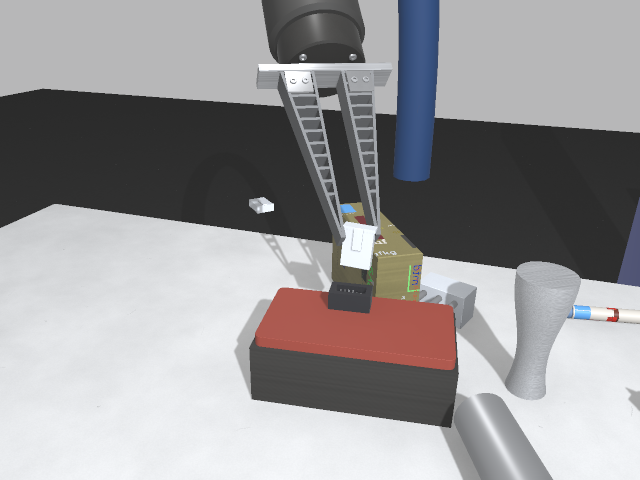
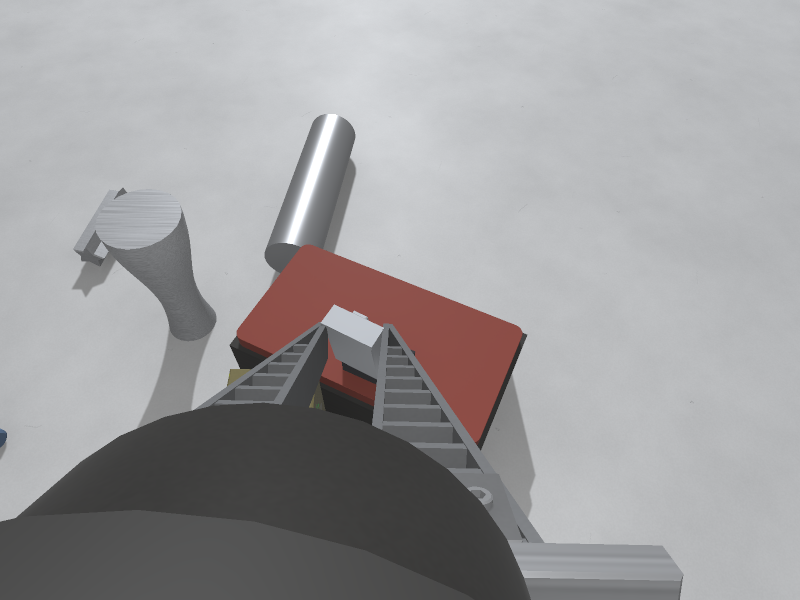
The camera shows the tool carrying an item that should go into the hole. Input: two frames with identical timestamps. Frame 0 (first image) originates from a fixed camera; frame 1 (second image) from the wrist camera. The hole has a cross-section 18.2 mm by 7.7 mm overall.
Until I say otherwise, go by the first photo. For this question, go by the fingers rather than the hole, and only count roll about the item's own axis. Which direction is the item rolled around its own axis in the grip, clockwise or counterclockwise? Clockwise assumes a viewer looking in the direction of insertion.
Clockwise
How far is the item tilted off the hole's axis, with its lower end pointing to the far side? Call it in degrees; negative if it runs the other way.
-4
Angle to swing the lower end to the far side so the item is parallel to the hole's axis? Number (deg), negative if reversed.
4
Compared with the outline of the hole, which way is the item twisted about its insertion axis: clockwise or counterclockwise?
It's twisted clockwise.
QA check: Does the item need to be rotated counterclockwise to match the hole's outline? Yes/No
Yes
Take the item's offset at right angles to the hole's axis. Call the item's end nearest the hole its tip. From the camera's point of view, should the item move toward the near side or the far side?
Toward the near side.
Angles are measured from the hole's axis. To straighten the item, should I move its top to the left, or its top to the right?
Top to the left
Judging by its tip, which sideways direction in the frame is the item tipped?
Left
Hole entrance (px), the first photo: (350, 289)
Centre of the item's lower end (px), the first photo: (355, 265)
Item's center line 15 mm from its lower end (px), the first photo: (358, 242)
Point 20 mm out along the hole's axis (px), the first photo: (352, 259)
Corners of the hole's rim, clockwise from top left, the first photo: (336, 284), (366, 287), (365, 293), (334, 290)
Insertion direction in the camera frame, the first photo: [-0.01, 0.91, 0.40]
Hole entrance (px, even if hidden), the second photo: (378, 353)
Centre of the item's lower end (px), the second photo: (362, 361)
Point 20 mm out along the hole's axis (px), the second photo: (377, 325)
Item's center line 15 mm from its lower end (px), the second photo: (356, 341)
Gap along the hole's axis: 10.5 mm
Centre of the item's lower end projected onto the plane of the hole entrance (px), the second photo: (362, 374)
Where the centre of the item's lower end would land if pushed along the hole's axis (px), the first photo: (355, 280)
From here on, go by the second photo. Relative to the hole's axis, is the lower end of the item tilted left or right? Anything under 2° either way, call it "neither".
Right
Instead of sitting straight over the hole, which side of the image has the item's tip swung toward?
Right
